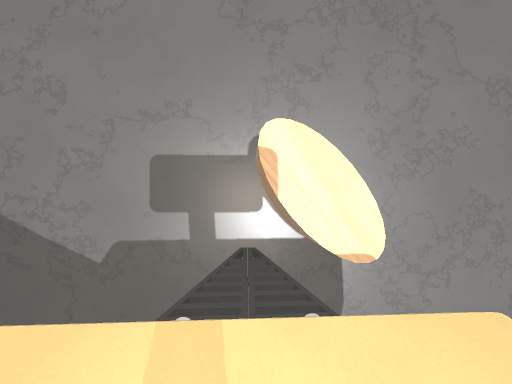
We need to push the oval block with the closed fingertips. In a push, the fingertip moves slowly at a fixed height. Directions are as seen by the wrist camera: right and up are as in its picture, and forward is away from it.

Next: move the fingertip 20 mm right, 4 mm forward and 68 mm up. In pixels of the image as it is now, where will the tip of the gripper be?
[283, 128]

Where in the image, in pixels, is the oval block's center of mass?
[310, 192]

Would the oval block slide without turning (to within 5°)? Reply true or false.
false

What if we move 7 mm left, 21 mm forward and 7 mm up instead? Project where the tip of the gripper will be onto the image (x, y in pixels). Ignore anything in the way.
[237, 231]
